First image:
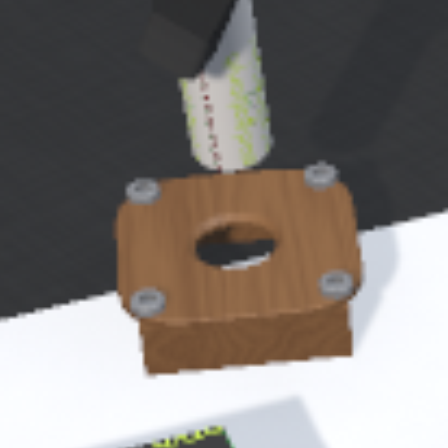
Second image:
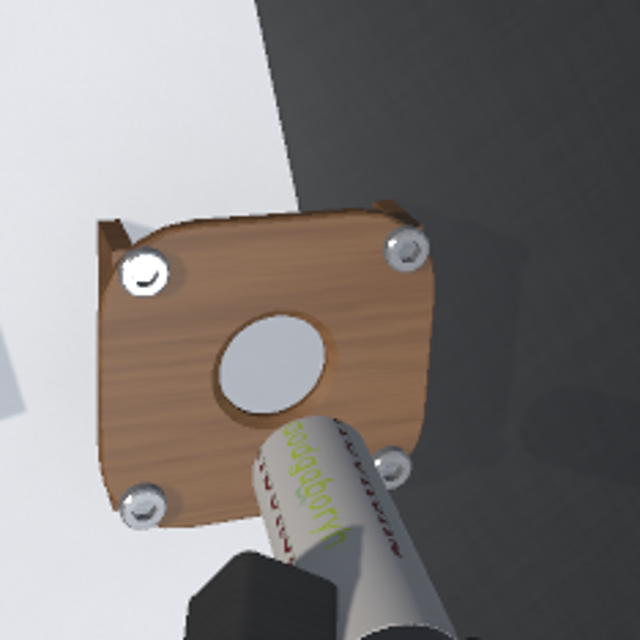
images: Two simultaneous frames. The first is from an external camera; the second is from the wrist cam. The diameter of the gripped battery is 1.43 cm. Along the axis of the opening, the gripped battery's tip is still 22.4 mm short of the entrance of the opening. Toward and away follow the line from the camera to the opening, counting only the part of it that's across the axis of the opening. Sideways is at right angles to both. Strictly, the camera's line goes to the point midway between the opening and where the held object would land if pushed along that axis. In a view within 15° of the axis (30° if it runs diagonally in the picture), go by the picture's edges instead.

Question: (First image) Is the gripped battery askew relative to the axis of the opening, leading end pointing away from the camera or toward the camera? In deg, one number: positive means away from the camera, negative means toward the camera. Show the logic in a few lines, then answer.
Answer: If it were straight, the gripped battery would be seen about 57° from end-on
It's seen about 50° from end-on
Its back end leans 57 - 50 = 7° toward the camera, so its leading end points away from the camera
So: 7
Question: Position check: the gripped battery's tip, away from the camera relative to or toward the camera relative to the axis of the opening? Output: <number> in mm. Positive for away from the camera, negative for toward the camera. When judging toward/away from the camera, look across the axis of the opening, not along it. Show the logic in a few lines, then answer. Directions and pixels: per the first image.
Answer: The first image: leading end at [232, 146], opening at [234, 240]
The second image: leading end at [311, 468], opening at [276, 370]
Let g be the gap along the axis, d the offset away from the first image's camera, and s the offset to the right in the first image
s ≈ 1.4 mm
In the first image it looks 16.9 mm out along the axis: 0.82 g + 0.58 d = 16.9
In the second image it looks -2.8 mm across the axis (right is positive): 0.87 d - 0.5 s = -2.8
Solving: g = 22.3 mm, d = -2.4 mm
So: -2.4
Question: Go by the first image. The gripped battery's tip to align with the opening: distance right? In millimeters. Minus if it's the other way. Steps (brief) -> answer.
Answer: Leading end at [232, 146], opening at [234, 240]
Gap along the axis ≈ 22.4 mm
Pushed straight in, it lands at [243, 247]
Its miss has a component of 7.4 px right
Scale that way ≈ 5.35 px/mm
Offset = 7.4 / 5.35 = 1.4 mm
So: -1.4
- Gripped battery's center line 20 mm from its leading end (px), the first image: [218, 59]
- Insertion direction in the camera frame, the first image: [0.01, 0.77, 0.64]
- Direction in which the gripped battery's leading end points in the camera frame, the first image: [0.02, 0.67, 0.74]
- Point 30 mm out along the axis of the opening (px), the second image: [352, 489]
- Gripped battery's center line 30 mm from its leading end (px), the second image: [369, 623]
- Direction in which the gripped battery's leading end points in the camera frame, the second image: [-0.24, -0.28, 0.93]
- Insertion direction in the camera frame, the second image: [-0.36, -0.32, 0.88]
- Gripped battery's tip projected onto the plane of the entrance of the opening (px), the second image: [258, 381]
